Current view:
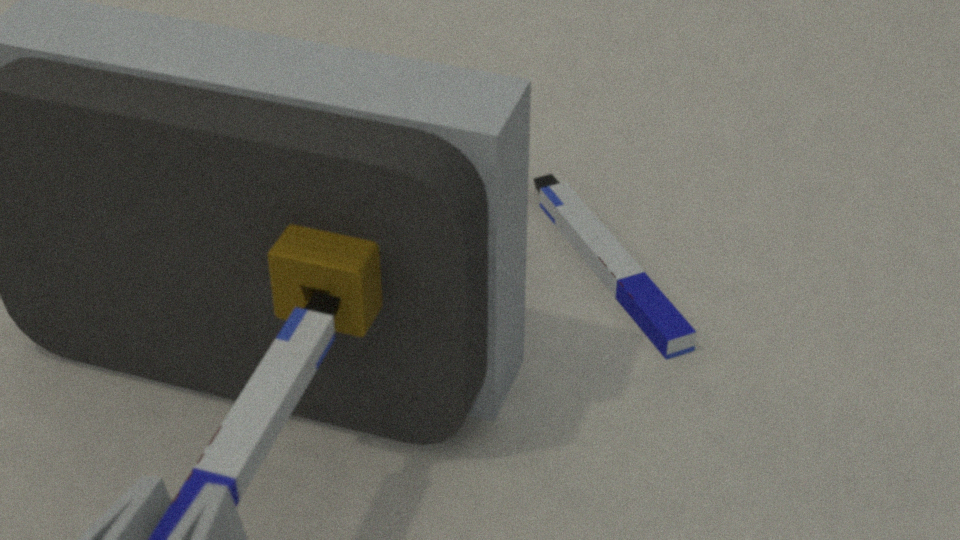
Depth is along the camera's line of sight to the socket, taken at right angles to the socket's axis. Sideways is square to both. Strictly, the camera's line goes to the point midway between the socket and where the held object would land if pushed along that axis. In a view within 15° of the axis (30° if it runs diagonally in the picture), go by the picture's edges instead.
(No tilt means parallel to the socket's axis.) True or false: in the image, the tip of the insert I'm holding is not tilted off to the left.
False
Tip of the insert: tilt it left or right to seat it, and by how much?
Right by 1.5°
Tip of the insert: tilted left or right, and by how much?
Left by 1.5°
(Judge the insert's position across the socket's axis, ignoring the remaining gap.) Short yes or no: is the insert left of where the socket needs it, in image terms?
No
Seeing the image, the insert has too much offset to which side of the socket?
The right
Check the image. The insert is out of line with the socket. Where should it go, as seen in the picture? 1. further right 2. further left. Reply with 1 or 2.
2
